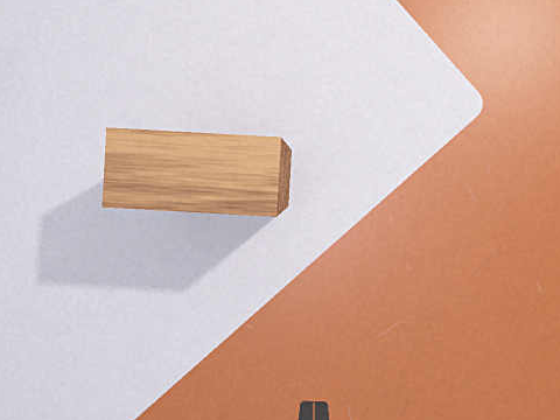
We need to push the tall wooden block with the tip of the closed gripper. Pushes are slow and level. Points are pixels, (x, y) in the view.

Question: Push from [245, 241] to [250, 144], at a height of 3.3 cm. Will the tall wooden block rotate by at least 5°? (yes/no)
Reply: yes

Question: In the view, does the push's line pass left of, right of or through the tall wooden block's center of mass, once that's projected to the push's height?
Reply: Right of it

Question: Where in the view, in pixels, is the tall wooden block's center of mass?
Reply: [212, 173]
